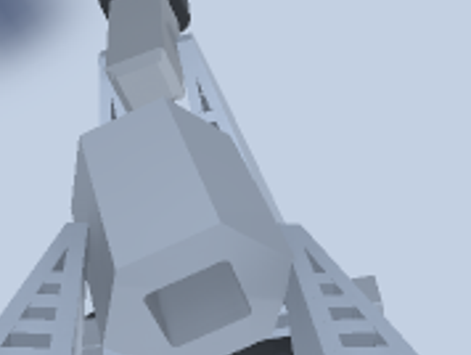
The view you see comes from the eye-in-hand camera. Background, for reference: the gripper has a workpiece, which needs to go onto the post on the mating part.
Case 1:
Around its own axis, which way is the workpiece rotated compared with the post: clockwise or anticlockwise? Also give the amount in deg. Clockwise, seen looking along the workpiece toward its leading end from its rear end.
clockwise, 1°

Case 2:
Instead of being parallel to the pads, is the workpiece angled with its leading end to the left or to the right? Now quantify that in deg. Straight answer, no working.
left, 12°

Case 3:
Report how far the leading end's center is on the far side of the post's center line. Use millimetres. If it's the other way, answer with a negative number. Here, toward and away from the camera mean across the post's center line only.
1.4

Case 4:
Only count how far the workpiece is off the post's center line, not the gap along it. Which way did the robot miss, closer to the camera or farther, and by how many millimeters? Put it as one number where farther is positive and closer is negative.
+1.4 mm

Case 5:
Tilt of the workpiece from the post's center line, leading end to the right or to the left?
left

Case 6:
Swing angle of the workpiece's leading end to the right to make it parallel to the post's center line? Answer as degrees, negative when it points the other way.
12

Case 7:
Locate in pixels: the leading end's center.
(149, 171)

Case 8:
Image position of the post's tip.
(145, 87)

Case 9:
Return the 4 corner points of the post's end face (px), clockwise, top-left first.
(110, 76), (159, 57), (179, 99), (131, 117)

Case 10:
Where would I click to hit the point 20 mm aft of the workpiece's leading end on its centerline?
(177, 246)

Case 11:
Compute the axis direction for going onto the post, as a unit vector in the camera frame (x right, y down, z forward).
[0.04, -0.55, 0.83]

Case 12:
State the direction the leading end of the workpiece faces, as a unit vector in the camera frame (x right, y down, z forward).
[-0.17, -0.53, 0.83]

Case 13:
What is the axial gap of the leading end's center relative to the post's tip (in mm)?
25.7 mm

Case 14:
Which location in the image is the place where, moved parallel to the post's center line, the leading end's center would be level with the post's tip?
(148, 94)

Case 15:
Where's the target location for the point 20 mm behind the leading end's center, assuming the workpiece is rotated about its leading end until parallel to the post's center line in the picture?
(150, 249)
